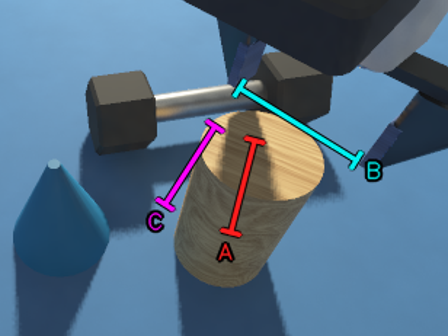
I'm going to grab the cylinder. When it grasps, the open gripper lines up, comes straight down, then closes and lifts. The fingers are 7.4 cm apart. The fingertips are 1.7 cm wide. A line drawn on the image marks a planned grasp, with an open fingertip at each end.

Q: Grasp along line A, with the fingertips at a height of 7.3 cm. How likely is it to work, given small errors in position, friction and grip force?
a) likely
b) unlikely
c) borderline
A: a
